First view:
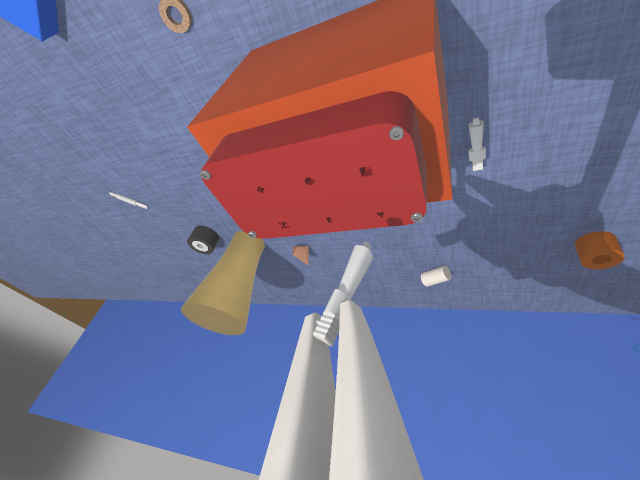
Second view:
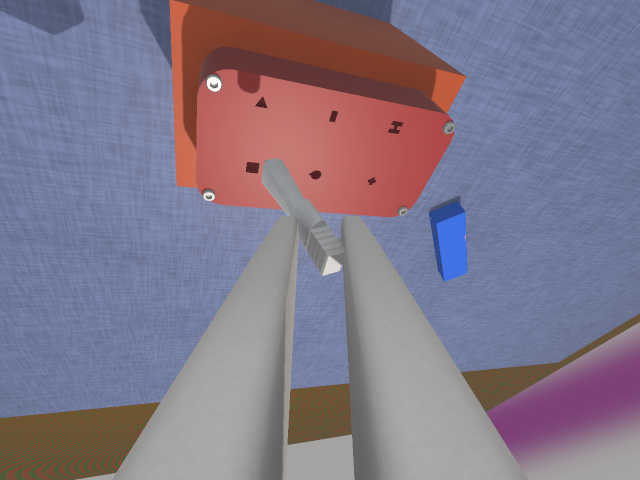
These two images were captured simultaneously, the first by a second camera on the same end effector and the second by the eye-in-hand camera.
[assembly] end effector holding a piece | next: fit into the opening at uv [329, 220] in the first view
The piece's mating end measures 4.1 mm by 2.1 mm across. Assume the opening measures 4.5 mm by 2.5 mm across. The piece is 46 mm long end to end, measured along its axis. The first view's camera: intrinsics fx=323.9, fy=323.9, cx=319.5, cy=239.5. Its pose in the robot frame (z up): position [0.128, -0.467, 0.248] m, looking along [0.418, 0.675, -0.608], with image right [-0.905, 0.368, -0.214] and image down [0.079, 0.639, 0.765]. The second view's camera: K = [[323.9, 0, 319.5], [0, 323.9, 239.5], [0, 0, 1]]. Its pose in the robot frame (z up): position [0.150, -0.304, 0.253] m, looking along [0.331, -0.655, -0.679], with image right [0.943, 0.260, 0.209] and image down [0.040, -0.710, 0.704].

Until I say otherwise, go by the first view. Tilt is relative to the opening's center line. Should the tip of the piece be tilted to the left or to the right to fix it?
The tip should be tilted to the left.

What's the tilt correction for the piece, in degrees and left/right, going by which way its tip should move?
12.9° left

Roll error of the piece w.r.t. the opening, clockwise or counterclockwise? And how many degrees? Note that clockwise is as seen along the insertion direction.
counterclockwise, 4.0°

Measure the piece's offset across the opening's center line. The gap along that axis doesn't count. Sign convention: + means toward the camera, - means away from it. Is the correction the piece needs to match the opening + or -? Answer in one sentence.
The correction is -.

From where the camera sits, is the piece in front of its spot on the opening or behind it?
in front

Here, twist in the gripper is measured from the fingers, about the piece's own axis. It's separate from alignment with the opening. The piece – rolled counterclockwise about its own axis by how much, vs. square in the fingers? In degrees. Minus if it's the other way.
-12.4

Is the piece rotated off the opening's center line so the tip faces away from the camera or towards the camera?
towards

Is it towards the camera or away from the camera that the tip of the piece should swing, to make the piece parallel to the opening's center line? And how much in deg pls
away, 8.2°

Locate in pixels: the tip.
(367, 244)

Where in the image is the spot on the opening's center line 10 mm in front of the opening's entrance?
(325, 233)

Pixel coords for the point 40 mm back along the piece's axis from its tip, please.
(329, 325)

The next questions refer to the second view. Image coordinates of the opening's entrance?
(333, 116)

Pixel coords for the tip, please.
(267, 164)

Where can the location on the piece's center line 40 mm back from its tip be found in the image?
(322, 246)

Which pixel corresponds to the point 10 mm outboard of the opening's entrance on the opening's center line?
(339, 128)

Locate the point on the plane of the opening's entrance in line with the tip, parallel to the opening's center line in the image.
(260, 127)

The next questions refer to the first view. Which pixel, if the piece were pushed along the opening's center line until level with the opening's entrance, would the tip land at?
(374, 201)
